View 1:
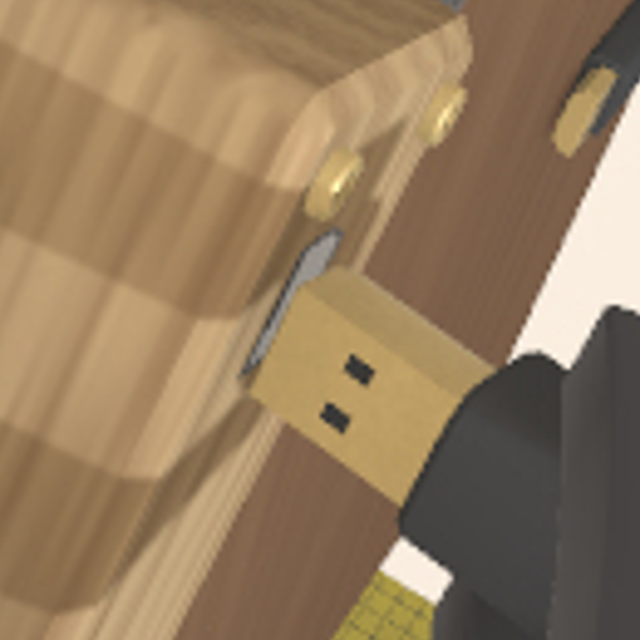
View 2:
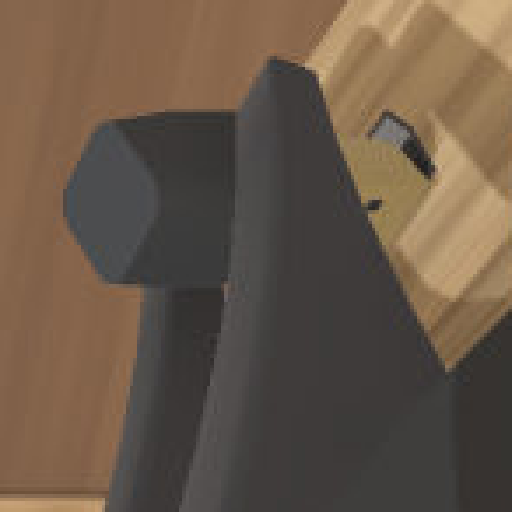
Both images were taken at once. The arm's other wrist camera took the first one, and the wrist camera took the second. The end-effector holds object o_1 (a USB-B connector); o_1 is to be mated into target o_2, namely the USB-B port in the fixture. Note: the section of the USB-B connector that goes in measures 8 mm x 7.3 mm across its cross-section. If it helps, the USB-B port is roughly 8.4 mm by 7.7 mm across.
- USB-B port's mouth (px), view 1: (296, 294)
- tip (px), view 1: (304, 320)
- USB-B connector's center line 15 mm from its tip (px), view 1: (505, 467)
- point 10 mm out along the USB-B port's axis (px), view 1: (437, 380)
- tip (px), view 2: (385, 189)
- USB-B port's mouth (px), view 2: (387, 170)
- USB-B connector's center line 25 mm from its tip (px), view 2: (160, 200)
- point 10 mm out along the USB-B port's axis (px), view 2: (297, 159)
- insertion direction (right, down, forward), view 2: [0.83, 0.13, 0.54]
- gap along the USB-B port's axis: 1.6 mm
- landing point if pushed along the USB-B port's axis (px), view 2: (399, 191)
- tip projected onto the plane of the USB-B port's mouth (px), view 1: (281, 306)
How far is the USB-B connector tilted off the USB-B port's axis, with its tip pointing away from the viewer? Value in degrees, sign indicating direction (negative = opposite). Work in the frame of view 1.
+8.2
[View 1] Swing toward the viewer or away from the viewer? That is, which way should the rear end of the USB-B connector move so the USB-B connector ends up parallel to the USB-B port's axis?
away
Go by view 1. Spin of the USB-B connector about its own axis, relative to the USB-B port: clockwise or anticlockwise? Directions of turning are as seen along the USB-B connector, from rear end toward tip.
anticlockwise
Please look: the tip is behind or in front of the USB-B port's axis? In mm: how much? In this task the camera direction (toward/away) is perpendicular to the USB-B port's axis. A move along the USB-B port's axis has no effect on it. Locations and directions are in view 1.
in front, 2.3 mm
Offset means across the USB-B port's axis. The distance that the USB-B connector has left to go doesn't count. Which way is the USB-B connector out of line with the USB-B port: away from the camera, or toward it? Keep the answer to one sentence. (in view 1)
It is out of line toward the camera.
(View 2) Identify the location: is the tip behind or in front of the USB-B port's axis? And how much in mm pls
in front, 1.9 mm
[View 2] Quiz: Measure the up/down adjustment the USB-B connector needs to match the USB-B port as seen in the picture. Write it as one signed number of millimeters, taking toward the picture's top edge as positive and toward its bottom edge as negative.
+1.7 mm
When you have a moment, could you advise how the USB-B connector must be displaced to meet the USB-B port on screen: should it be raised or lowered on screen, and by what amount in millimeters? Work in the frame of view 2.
Raised, 1.7 mm
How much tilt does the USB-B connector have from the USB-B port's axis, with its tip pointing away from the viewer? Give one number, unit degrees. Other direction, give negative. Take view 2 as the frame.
+7.2
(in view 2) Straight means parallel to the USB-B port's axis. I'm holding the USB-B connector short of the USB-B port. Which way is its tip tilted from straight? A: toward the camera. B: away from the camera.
B
